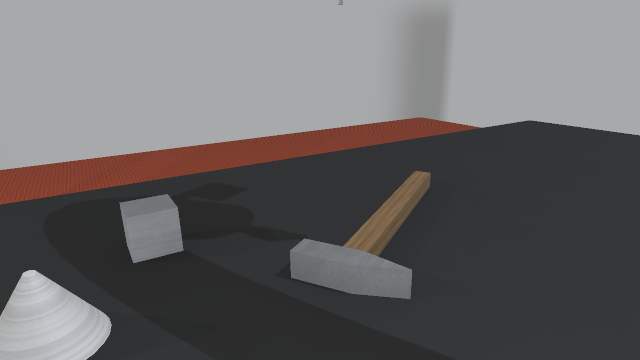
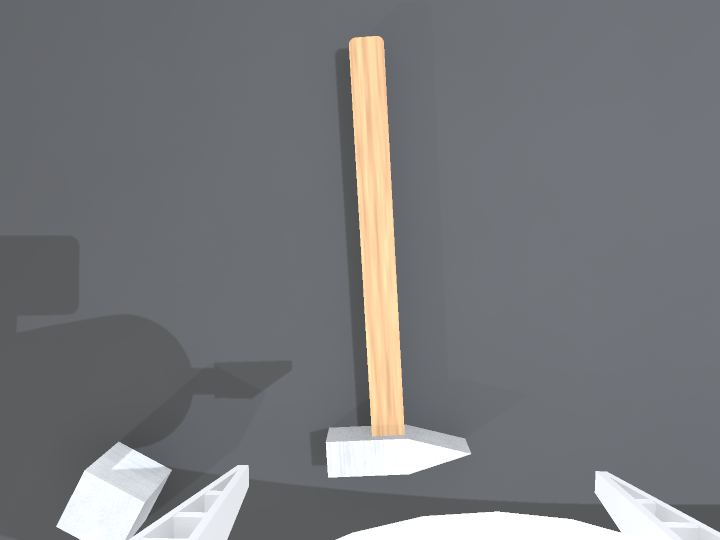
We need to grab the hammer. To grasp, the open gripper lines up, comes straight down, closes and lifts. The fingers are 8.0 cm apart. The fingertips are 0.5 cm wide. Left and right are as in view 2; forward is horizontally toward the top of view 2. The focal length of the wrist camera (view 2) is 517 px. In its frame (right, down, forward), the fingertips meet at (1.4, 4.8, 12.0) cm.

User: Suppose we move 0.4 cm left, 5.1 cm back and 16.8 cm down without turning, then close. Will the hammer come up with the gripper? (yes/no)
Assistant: yes

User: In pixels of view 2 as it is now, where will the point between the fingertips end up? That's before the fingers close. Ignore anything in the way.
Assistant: (387, 418)

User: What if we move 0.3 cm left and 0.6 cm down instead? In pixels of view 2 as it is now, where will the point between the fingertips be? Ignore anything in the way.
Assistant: (406, 466)

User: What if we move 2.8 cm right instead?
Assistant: (542, 480)

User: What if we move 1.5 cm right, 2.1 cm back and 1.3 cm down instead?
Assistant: (474, 534)

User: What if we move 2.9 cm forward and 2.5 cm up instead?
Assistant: (433, 391)
